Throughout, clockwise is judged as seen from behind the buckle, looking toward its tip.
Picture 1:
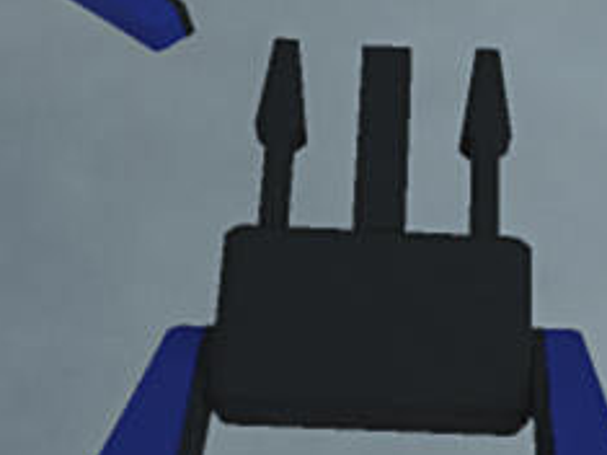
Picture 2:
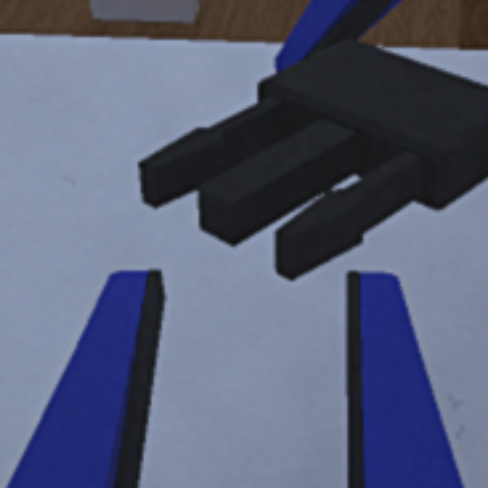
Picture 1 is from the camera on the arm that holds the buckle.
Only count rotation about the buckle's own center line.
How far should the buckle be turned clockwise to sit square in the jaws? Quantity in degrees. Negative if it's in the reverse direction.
-4
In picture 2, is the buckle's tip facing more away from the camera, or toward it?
toward
